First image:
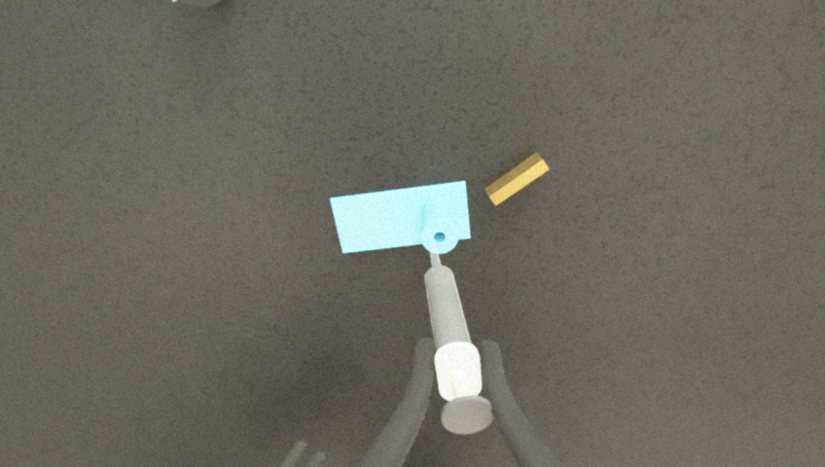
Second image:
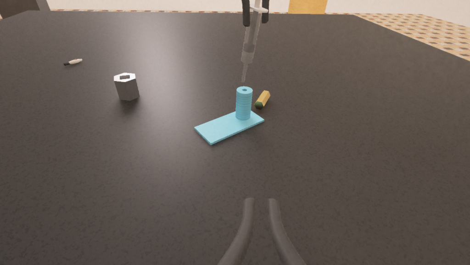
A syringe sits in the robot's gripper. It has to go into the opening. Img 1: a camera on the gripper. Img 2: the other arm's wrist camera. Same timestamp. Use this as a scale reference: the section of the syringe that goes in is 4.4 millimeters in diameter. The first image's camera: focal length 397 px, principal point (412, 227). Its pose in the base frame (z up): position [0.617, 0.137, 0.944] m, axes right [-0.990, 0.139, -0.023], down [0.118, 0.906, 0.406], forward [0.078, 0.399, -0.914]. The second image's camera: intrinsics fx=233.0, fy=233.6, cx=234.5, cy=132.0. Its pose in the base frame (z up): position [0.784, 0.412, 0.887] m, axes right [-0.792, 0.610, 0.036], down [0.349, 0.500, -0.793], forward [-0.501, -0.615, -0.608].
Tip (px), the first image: (433, 248)
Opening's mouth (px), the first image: (439, 237)
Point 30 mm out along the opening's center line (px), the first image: (442, 266)
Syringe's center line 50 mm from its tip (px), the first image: (447, 317)
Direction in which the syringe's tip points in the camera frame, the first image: [-0.06, -0.47, 0.88]
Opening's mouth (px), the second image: (244, 89)
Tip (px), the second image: (242, 81)
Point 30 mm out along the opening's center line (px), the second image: (246, 65)
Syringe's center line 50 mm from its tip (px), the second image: (251, 36)
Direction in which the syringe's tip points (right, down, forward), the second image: [-0.15, 0.77, 0.62]
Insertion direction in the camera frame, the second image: [-0.04, 0.79, 0.61]
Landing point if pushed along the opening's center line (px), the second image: (242, 90)
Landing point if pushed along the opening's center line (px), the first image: (432, 238)
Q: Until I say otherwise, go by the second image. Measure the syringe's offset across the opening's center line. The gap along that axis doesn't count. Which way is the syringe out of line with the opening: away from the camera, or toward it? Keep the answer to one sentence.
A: It is out of line toward the camera.
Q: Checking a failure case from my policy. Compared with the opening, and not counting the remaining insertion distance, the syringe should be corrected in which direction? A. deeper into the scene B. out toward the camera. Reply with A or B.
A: A
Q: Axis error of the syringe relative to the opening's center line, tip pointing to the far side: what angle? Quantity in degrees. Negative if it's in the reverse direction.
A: 1
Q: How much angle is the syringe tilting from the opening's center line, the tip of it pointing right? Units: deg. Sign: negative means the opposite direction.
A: -7
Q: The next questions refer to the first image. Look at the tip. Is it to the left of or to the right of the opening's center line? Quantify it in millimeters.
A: Left, 4 mm
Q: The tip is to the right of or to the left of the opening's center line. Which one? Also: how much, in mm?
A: Left, 4 mm
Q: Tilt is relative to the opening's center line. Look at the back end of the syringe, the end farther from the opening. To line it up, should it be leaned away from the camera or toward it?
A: Toward it
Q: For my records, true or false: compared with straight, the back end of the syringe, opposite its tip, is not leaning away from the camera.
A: False
